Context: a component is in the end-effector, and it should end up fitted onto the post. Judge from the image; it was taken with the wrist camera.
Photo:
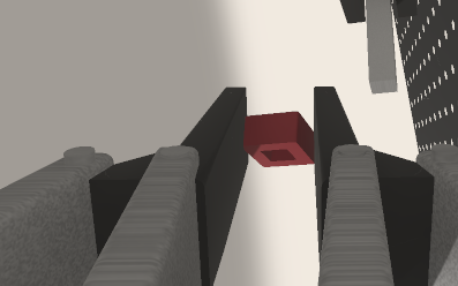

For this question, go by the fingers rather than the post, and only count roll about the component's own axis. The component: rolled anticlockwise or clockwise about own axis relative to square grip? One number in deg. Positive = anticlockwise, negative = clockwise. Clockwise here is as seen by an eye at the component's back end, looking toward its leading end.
19
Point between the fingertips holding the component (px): (280, 125)
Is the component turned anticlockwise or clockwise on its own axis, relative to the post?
Anticlockwise
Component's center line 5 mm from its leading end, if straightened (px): (280, 142)
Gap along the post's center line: 7.4 mm
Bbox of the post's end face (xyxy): [368, 79, 397, 94]
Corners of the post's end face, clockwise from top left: (368, 82), (395, 79), (397, 91), (372, 94)
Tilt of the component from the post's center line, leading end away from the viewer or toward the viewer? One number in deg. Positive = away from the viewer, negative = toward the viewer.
1
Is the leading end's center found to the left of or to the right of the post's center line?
Left
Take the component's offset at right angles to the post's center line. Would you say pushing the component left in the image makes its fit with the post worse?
Yes
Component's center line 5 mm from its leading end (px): (280, 142)
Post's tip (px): (383, 86)
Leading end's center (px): (281, 125)
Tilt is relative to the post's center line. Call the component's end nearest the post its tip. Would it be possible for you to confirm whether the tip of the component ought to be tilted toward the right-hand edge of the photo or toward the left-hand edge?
It ought to be tilted toward the left-hand edge.
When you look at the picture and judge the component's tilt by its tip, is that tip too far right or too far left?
The tip is too far right.
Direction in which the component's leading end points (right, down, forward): [0.06, -0.86, 0.50]
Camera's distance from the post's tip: 13.1 cm
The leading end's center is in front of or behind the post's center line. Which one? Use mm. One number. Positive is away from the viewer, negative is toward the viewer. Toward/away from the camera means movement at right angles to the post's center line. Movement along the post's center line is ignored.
8.2
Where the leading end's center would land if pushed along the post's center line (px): (283, 100)
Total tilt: 3 degrees
